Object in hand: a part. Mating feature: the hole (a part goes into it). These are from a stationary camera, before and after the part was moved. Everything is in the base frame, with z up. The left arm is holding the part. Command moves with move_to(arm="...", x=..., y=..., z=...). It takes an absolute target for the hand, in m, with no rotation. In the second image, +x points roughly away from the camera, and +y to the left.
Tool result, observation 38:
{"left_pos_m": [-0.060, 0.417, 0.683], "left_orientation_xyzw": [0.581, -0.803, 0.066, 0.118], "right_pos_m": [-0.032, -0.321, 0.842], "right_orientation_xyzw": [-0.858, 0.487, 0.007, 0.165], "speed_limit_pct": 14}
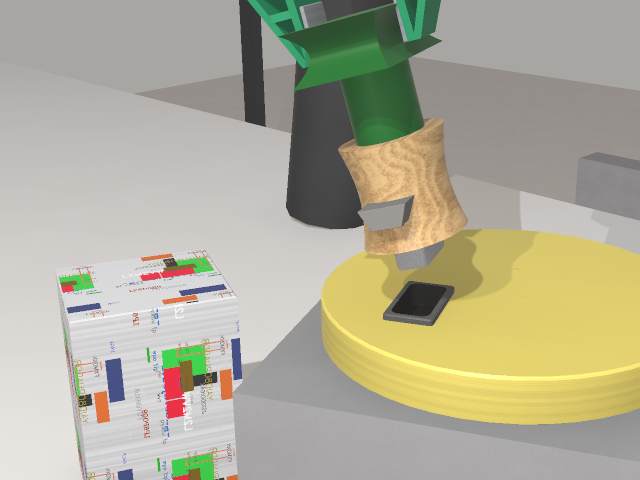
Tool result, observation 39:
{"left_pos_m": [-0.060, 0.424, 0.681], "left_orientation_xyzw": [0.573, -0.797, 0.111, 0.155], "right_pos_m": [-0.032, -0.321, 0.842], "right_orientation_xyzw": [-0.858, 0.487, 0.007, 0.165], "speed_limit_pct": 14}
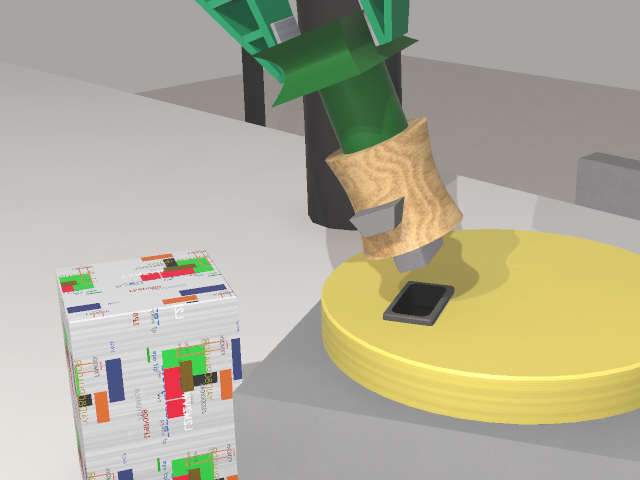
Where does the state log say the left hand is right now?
[-0.060, 0.424, 0.681]
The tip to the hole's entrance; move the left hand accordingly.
move_to(arm="left", x=-0.058, y=0.425, z=0.667)
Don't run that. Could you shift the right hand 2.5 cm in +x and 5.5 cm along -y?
move_to(arm="right", x=-0.007, y=-0.376, z=0.842)
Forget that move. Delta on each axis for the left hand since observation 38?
[0.000, 0.007, -0.002]
